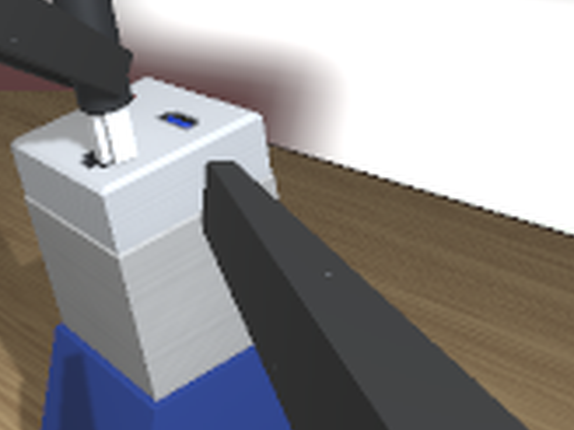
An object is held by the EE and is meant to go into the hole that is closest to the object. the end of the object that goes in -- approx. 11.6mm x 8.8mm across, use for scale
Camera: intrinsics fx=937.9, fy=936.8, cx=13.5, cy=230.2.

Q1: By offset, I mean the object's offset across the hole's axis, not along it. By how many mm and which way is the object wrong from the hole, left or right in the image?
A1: 4.2 mm right
